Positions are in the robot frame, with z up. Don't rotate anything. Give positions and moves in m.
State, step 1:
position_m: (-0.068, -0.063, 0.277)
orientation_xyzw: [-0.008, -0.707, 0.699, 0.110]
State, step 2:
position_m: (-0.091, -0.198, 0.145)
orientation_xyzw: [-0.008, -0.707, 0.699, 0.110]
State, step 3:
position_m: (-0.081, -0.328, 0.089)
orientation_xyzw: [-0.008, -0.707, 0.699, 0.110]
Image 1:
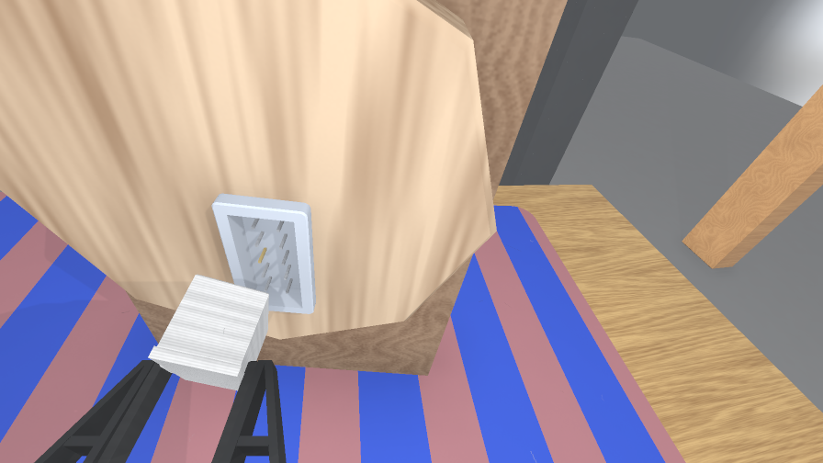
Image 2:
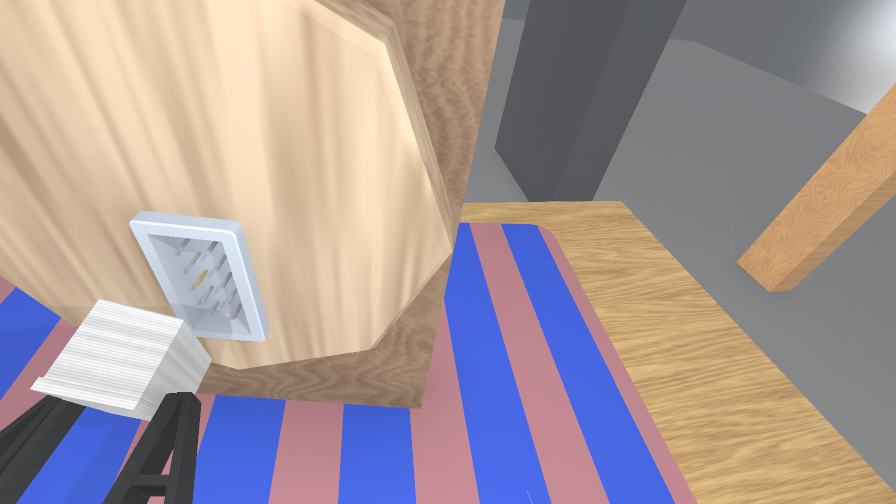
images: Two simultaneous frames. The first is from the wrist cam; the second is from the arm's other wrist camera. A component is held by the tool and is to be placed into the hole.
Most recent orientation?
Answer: [-0.008, -0.707, 0.699, 0.110]
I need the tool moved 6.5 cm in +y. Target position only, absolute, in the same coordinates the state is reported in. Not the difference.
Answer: (-0.081, -0.263, 0.089)
